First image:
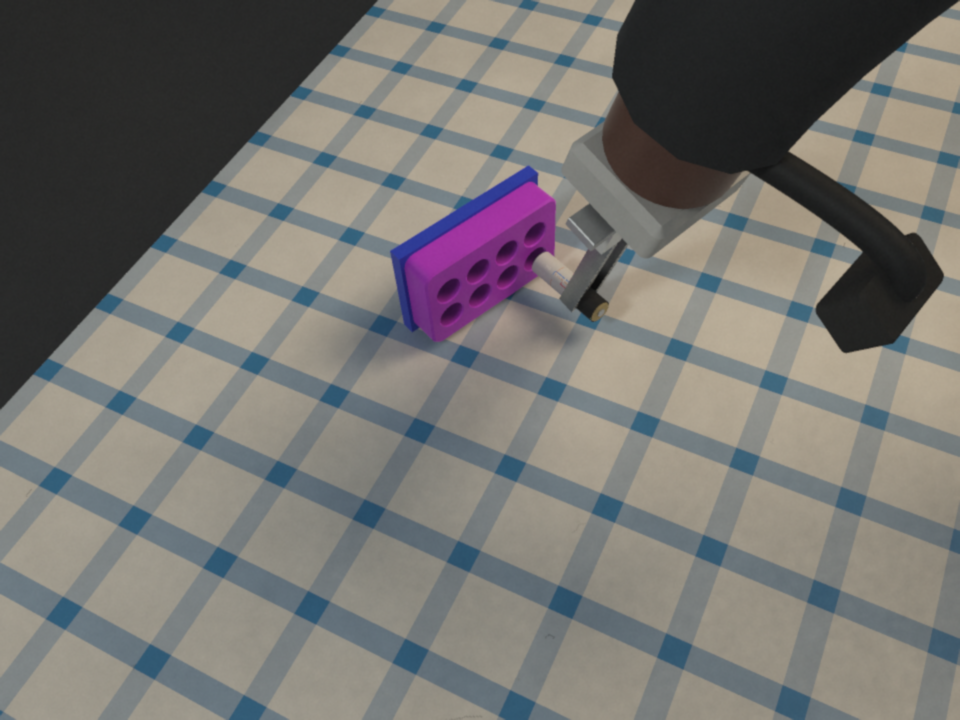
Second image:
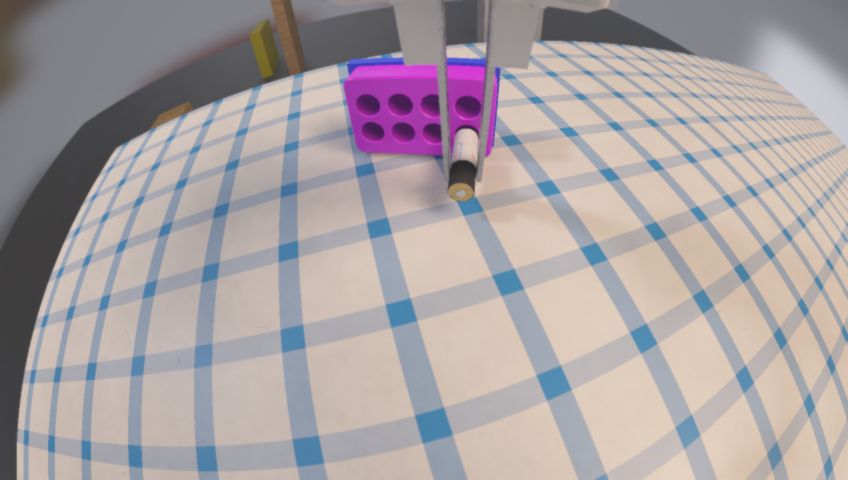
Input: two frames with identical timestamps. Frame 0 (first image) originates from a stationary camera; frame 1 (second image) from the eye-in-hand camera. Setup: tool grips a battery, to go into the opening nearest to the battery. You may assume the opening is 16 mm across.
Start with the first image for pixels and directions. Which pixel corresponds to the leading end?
(540, 261)

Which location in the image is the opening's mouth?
(535, 259)

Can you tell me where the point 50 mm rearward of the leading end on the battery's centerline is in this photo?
(600, 312)

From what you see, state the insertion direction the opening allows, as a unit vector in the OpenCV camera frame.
[-0.63, -0.61, 0.47]

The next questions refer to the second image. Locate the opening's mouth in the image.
(466, 136)

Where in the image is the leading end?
(466, 137)

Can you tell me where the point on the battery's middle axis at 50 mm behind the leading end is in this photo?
(460, 192)

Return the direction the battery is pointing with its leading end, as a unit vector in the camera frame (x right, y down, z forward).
[0.15, -0.79, 0.60]

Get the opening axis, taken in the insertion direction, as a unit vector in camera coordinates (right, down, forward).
[0.15, -0.78, 0.60]

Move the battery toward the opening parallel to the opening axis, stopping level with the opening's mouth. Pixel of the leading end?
(466, 133)

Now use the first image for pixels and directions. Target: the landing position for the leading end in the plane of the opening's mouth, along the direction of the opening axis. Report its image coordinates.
(535, 257)

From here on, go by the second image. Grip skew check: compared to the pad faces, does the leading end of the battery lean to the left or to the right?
right

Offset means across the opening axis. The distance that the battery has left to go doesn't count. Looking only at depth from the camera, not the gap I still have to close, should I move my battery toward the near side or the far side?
Toward the far side.

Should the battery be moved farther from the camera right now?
Yes

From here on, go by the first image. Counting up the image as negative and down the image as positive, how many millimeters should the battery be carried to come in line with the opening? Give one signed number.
+1 mm

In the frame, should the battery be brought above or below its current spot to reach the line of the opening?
Below
